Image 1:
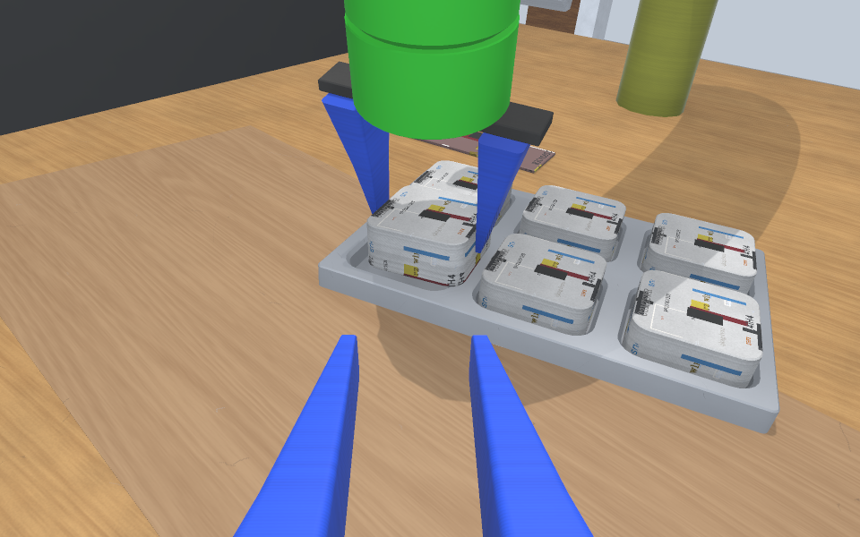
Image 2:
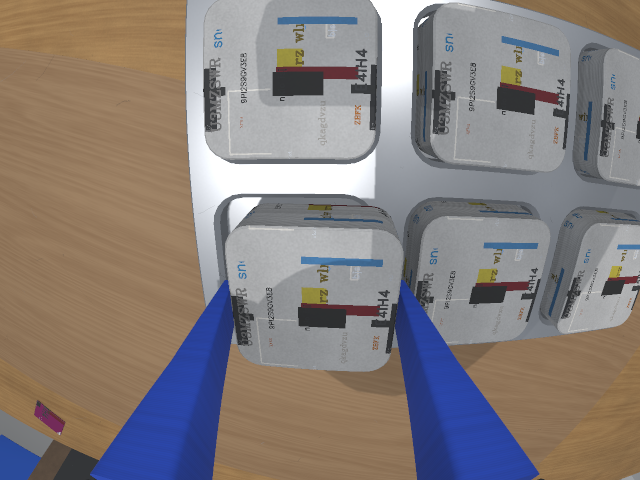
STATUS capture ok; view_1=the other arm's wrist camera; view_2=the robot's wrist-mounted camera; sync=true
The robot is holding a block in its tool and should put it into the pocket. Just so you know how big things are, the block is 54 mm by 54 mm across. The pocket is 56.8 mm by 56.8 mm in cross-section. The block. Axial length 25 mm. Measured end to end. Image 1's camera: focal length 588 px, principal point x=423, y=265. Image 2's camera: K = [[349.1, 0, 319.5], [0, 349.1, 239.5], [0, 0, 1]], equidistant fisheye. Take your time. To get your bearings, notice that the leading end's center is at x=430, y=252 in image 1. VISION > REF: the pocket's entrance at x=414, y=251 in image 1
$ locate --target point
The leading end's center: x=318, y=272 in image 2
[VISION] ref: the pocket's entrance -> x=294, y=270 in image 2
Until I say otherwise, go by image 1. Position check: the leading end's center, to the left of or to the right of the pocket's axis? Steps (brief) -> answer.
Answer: Leading end at x=430, y=252, pocket at x=414, y=251
Gap along the axis ≈ 2.0 mm
Pushed straight in, it lands at x=430, y=255
Its miss has a component of 16.5 px right
Scale that way ≈ 1.83 px/mm
Offset = 16.5 / 1.83 = 9.0 mm
Final answer: right

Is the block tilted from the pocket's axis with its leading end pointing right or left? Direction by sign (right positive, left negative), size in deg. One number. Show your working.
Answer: Leading end at x=430, y=252
20 mm back along its center line: x=431, y=219
If it were straight, that would be at x=433, y=220
The difference has a component of 2.2 px left
At about 1.91 px/mm, that's 2.2 / 1.91 = 1.2 mm
Its tail end leans asin(1.2 / 20) = 3° that way, so its leading end points right
Final answer: 3

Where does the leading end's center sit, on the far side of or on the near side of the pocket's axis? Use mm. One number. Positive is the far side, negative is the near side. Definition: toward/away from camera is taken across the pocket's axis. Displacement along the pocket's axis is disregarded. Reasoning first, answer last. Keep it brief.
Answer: Image 1: leading end at x=430, y=252, pocket at x=414, y=251
Image 2: leading end at x=318, y=272, pocket at x=294, y=270
Let g be the gap along the axis, d the offset away from image 1's camera, and s the offset to the right in image 1
s ≈ 9.0 mm
In image 1 it looks -0.1 mm out along the axis: 0.85 g + 0.52 d - 0.01 s = -0.1
In image 2 it looks -1.2 mm out along the axis: 0.44 g - 0.75 d - 0.49 s = -1.2
Solving: g = 1.9 mm, d = -3.2 mm
Final answer: -3.2
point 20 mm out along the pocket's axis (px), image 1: x=416, y=219
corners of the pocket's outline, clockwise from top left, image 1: x=342, y=261, x=391, y=217, x=480, y=241, x=442, y=292
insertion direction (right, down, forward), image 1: [-0.07, 0.84, 0.54]
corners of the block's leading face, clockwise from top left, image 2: x=246, y=204, x=393, y=208, x=381, y=331, x=256, y=324
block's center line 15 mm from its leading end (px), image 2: x=315, y=292
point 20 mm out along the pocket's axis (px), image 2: x=288, y=296
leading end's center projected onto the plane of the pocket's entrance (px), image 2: x=318, y=270
